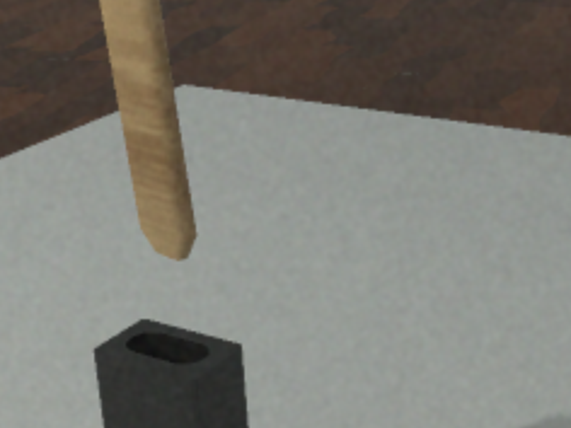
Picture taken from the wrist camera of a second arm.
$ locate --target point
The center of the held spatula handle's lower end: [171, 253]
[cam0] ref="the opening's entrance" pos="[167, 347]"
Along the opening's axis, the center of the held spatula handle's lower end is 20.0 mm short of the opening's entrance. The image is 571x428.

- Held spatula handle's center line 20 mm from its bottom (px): [152, 138]
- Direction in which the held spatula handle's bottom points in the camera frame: [0.13, 0.92, 0.37]
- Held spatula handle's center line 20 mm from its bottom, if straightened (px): [160, 137]

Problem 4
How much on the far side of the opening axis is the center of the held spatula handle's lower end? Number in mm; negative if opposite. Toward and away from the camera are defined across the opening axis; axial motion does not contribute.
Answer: -5.7

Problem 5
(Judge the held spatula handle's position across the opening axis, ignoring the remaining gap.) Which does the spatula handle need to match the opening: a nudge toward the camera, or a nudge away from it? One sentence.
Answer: It needs a nudge away from the camera.

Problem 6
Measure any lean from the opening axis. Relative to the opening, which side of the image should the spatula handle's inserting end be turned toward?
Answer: Left

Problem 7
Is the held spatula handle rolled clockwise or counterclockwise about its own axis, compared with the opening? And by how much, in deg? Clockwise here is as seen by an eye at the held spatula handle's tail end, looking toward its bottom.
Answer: 16.3° clockwise

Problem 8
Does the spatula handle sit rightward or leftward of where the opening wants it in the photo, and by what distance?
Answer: Rightward, 2.4 mm

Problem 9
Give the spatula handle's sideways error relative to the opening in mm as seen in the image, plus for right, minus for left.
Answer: +2.4 mm
